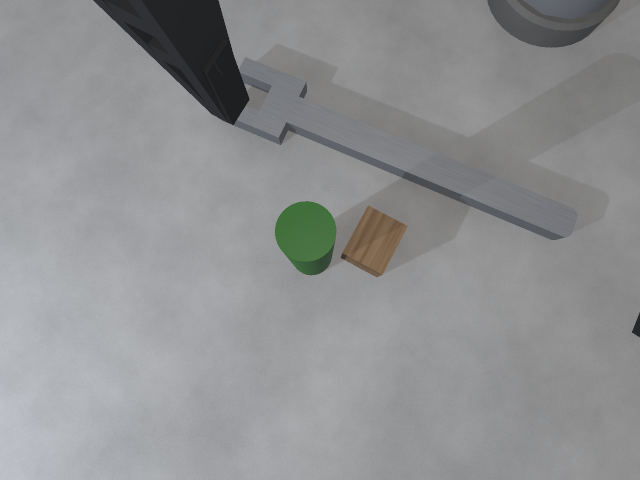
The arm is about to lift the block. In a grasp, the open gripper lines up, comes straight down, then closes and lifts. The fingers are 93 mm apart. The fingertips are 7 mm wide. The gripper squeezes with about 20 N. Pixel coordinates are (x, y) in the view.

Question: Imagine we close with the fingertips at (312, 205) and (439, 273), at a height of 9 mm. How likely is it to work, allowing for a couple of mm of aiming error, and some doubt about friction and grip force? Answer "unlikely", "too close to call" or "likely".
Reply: likely
